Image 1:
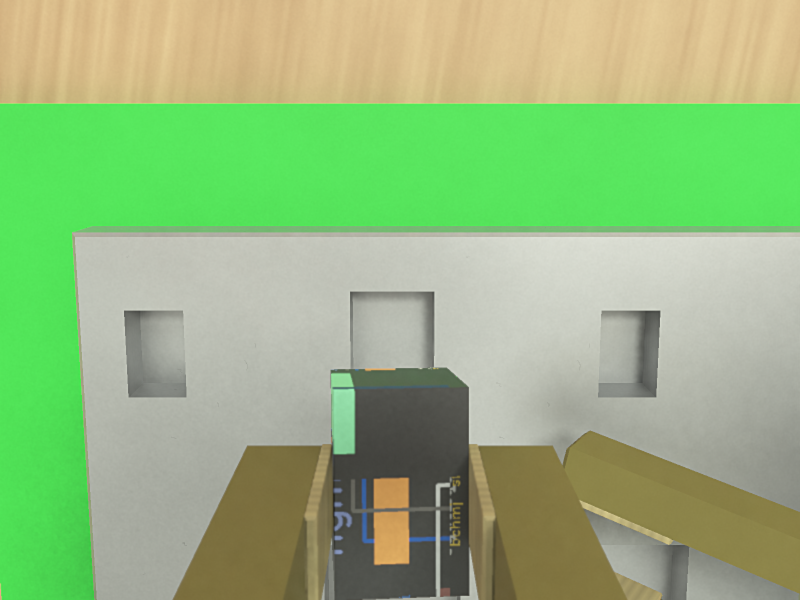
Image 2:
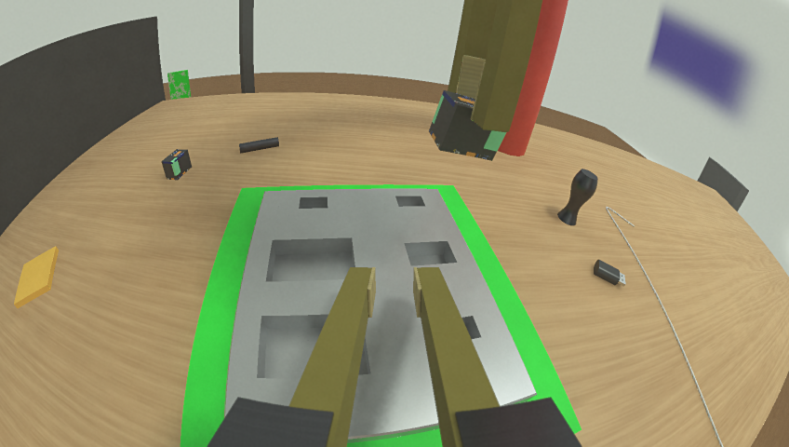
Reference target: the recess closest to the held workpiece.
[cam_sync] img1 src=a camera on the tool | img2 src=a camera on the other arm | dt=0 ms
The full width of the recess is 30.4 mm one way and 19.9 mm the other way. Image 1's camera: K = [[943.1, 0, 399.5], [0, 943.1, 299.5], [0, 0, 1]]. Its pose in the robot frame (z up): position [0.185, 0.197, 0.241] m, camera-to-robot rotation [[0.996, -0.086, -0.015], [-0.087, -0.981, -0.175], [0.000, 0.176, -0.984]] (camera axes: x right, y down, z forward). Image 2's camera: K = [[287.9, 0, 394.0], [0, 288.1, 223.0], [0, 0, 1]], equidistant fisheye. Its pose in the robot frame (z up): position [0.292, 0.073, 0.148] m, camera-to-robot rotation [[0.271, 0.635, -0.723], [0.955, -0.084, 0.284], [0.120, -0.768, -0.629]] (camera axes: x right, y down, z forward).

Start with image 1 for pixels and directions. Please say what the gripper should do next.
Swing the held workpiece's back end 5.0 degrees left and 7.3 degrees toward the bottom of the picture, pivoting on its leading end. Then guide it straight in.
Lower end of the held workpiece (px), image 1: (389,458)
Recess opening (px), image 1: (392,354)
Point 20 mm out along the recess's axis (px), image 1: (391,375)
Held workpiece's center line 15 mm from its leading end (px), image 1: (397,480)
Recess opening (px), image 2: (430,252)
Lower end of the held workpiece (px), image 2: (460,145)
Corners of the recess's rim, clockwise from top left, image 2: (404,243), (447,240), (457,262), (411,266)
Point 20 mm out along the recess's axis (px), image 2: (437,228)
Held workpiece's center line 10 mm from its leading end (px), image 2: (468,128)
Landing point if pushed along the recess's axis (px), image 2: (431,252)
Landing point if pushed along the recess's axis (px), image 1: (392,352)
